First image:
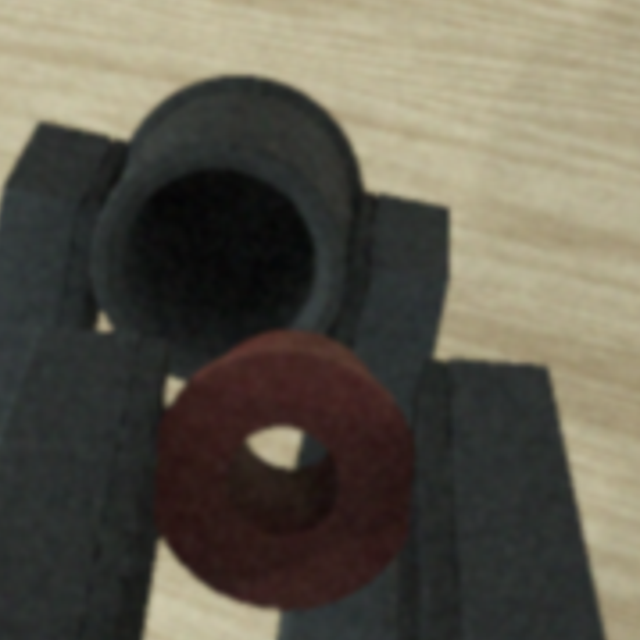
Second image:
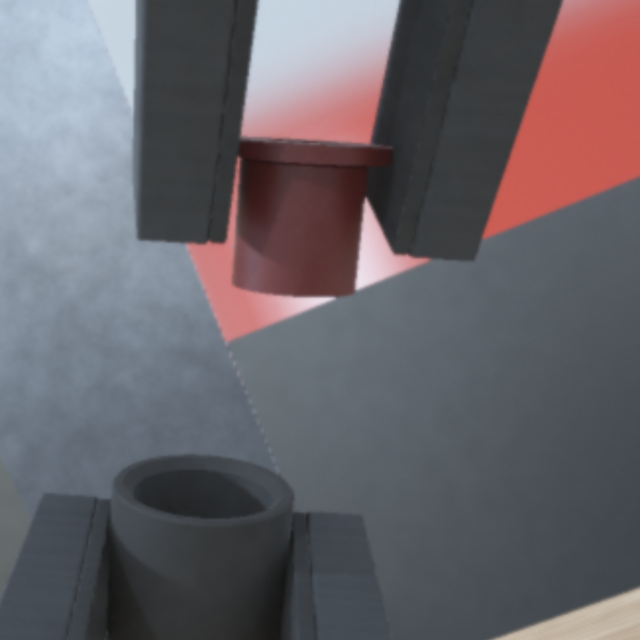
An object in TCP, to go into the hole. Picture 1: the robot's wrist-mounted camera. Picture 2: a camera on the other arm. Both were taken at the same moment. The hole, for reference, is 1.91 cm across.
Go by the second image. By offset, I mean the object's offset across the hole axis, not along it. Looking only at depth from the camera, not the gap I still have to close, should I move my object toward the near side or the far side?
Toward the far side.
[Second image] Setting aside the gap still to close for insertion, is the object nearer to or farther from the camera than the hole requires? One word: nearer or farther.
nearer
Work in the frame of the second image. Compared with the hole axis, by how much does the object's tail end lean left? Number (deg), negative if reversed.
1
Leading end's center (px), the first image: [292, 418]
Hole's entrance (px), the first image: [218, 267]
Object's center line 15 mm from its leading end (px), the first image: [284, 474]
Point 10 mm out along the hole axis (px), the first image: [209, 294]
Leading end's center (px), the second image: [293, 286]
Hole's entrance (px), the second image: [203, 485]
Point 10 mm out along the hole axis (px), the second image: [208, 416]
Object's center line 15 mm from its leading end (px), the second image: [303, 160]
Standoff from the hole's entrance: 28.7 mm
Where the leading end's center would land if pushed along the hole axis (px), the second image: [272, 500]
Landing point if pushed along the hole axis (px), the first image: [304, 322]
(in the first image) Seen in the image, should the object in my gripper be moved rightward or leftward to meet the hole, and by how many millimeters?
Leftward, 9.3 mm
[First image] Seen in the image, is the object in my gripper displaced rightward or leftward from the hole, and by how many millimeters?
Rightward, 9.3 mm
